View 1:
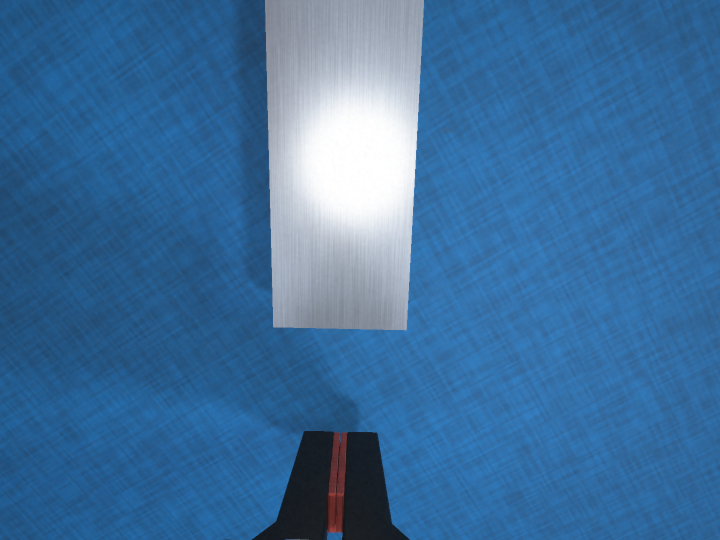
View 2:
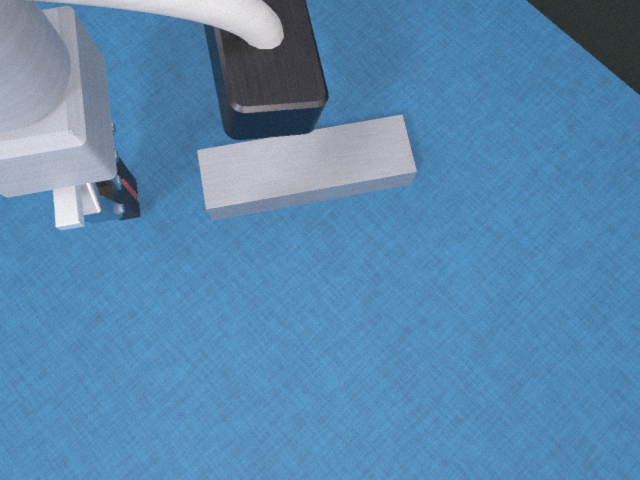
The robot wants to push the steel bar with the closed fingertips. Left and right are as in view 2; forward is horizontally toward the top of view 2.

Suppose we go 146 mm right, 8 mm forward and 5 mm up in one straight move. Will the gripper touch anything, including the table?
Yes
